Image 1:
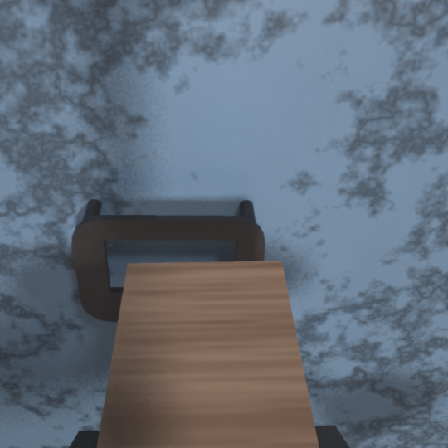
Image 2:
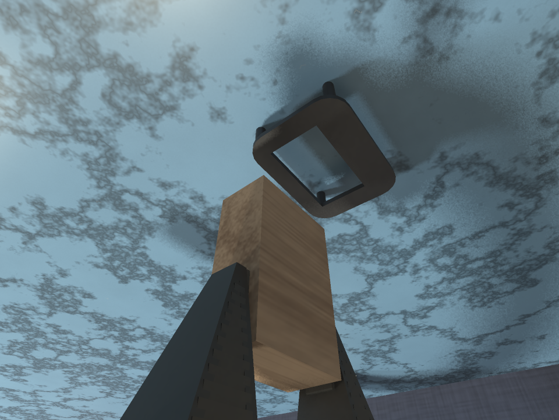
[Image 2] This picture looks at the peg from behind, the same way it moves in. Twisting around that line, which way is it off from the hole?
Counterclockwise.

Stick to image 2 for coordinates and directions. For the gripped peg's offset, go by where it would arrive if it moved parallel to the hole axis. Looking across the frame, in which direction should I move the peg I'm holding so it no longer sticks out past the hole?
To the right.

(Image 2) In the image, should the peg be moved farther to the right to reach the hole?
Yes

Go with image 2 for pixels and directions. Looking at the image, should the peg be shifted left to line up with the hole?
No
